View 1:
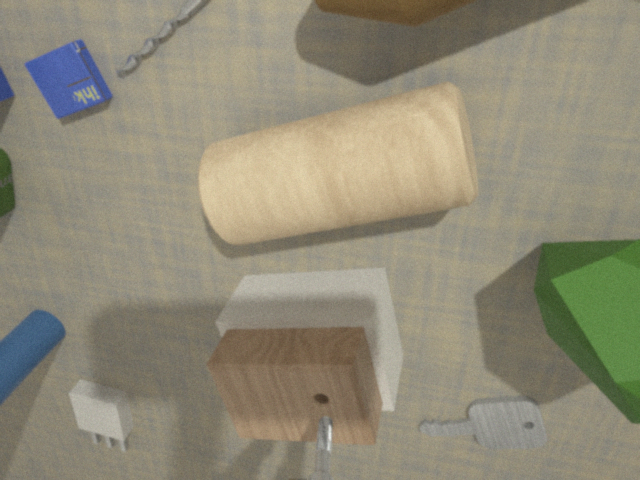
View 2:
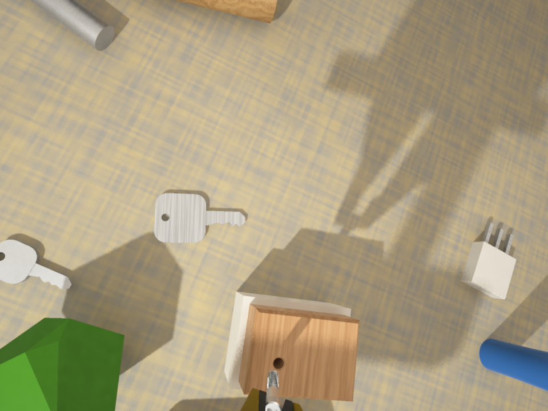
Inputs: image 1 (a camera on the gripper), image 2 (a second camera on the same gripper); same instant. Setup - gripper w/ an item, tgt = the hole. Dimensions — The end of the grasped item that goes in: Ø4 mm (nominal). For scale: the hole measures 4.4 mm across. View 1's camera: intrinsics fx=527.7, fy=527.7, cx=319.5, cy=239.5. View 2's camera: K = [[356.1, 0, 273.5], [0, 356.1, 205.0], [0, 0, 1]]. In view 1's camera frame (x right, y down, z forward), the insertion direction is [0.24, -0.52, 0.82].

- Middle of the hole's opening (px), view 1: (321, 400)
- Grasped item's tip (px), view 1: (326, 421)
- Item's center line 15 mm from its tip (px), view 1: (322, 461)
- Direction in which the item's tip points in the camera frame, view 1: [0.07, -0.34, 0.94]
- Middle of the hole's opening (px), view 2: (278, 363)
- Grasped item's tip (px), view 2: (273, 375)
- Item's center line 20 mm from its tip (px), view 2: (272, 403)
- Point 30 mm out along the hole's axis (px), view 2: (301, 389)
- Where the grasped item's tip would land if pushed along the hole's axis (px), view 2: (267, 368)
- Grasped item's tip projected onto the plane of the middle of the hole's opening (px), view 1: (333, 395)
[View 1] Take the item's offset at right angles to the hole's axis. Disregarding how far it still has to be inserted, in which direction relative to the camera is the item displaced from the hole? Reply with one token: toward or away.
toward
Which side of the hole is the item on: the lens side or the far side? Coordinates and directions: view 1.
the lens side
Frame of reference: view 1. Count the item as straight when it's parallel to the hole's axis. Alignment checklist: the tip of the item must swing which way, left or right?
right
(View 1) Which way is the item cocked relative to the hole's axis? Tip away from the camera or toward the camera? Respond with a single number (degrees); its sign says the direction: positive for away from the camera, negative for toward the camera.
14
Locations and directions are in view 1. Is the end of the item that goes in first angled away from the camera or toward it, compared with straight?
away
